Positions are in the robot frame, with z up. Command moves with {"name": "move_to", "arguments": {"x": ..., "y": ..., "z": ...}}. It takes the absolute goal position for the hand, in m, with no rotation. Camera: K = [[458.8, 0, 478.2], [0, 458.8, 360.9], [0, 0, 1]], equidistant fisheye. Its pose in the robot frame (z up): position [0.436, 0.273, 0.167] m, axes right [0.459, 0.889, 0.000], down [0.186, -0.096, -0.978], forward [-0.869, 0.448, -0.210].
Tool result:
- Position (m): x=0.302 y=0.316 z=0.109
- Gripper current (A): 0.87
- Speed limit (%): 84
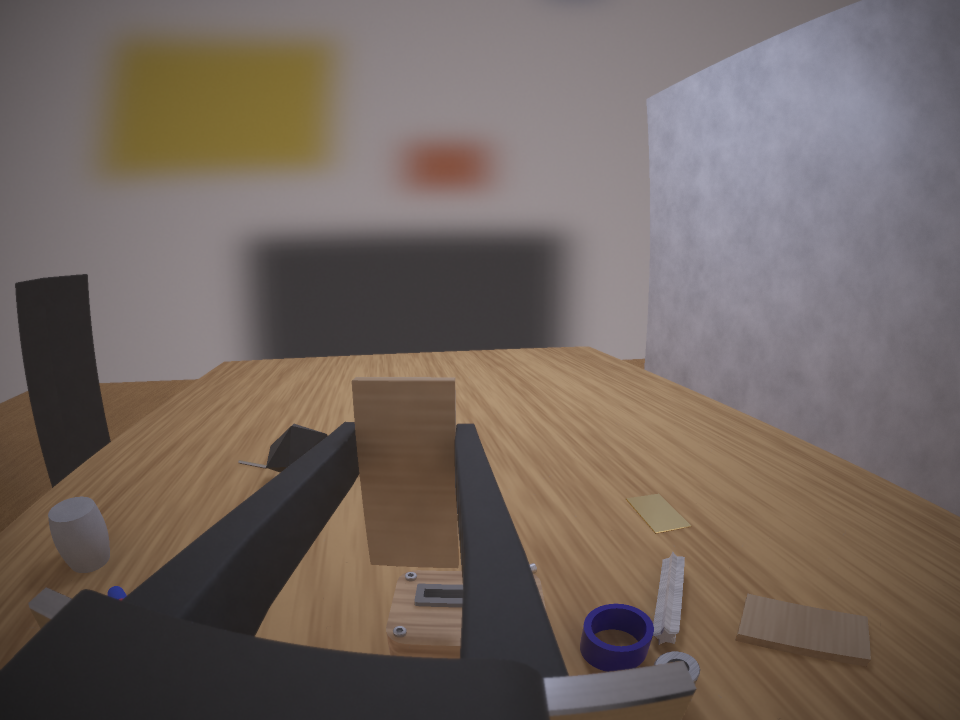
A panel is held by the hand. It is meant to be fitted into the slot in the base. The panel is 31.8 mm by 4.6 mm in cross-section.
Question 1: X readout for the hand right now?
0.302 m
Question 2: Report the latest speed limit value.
84%
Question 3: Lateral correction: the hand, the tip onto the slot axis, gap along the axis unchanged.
{"name": "move_to", "arguments": {"x": 0.304, "y": 0.335, "z": 0.109}}
